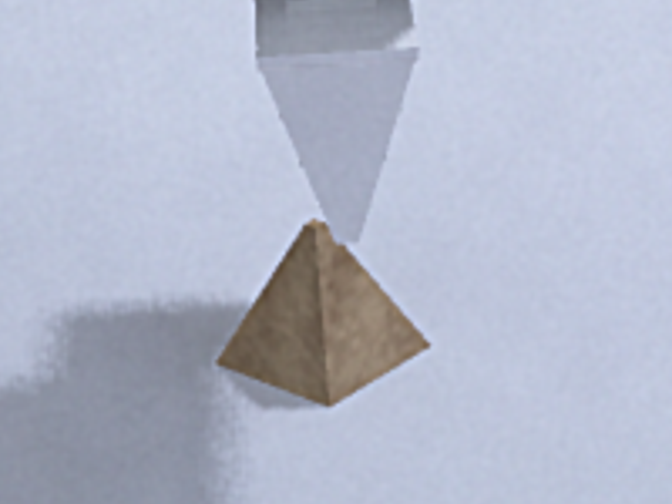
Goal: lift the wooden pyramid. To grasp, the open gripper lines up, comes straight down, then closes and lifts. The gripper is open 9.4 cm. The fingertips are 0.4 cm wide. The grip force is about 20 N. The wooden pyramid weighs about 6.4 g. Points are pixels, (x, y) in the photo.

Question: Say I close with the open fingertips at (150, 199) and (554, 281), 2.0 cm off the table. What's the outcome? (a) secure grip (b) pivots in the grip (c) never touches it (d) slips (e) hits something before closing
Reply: c
